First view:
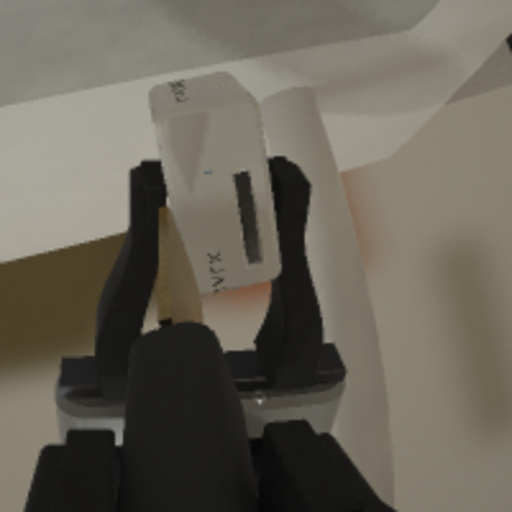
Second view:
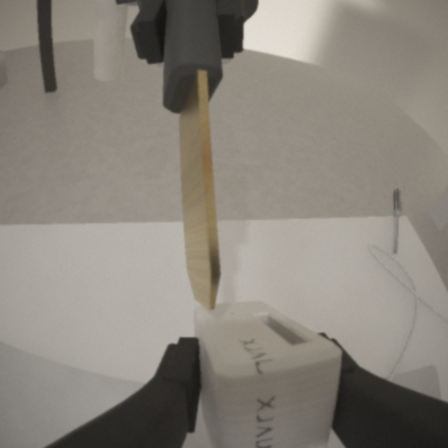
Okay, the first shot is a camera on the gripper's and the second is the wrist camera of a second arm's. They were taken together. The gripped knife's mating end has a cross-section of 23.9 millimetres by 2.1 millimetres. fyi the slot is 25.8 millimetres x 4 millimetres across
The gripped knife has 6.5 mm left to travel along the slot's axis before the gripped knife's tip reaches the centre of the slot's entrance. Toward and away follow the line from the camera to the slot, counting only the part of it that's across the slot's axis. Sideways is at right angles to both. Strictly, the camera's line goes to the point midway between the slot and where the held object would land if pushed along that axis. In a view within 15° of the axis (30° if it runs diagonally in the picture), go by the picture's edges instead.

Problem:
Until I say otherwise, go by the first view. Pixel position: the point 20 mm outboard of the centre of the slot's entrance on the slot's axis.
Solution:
(266, 256)

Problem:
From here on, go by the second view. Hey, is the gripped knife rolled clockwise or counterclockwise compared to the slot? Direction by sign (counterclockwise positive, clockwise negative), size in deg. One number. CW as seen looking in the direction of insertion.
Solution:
8.2

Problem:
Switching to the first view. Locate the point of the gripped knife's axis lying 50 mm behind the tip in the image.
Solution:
(187, 363)

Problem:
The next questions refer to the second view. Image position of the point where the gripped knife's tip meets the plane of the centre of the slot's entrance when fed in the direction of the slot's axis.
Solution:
(204, 329)

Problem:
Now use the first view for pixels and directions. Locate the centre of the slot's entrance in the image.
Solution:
(249, 220)

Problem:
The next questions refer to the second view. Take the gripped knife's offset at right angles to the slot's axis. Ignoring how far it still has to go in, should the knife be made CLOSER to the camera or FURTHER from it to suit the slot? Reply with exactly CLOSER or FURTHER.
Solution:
FURTHER

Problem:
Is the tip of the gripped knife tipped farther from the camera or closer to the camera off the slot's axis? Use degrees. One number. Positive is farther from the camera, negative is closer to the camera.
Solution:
-1.0

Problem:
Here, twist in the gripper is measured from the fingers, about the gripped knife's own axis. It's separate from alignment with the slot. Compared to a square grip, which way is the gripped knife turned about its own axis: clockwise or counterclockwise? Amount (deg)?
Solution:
counterclockwise, 20.0 deg

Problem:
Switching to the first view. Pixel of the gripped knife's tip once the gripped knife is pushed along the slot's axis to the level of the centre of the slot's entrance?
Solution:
(177, 227)

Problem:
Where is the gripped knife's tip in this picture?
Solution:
(179, 238)

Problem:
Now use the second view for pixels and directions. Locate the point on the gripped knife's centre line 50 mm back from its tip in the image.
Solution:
(191, 108)

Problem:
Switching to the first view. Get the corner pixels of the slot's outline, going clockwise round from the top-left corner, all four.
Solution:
(233, 174), (249, 171), (262, 262), (247, 265)

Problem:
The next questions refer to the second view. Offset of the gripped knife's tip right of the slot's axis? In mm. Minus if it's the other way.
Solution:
-18.0

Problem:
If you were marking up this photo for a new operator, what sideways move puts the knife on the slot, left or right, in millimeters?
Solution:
Right, 18.0 mm

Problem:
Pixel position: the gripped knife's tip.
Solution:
(203, 304)

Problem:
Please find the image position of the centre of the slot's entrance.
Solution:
(278, 325)

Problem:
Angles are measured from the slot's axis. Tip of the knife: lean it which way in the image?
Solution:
Left

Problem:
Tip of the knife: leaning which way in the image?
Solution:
Right

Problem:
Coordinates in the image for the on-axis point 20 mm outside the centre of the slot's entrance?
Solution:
(277, 246)
